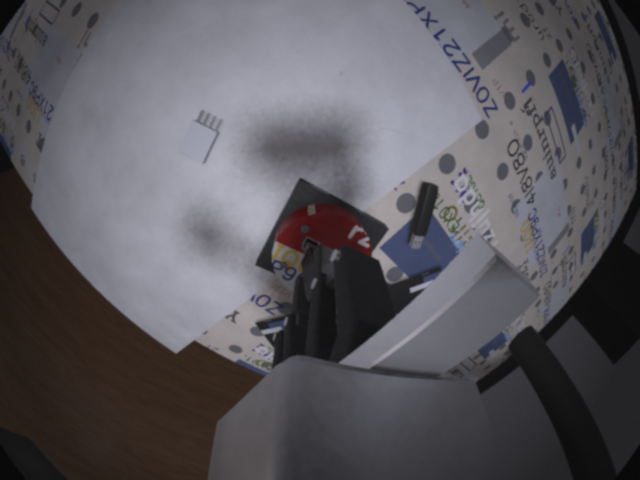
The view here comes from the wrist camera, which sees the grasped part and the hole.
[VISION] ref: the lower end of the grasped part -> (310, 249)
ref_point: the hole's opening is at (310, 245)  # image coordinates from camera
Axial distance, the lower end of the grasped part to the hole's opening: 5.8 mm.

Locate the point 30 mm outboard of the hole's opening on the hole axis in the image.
(312, 271)
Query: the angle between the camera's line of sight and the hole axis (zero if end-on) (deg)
29°
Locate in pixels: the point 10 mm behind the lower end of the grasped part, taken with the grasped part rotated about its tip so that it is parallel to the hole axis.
(311, 258)
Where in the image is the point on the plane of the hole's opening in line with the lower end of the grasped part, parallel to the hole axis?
(310, 245)
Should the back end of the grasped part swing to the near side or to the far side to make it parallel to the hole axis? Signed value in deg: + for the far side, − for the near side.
7
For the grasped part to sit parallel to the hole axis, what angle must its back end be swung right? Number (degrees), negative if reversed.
-4
